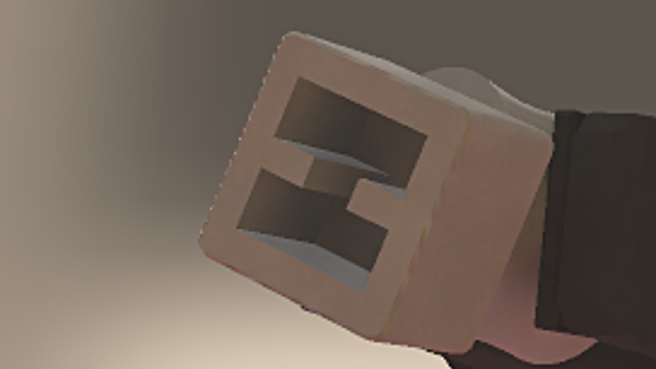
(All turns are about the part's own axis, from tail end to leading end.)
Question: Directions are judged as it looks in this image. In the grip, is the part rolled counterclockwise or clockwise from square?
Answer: Clockwise
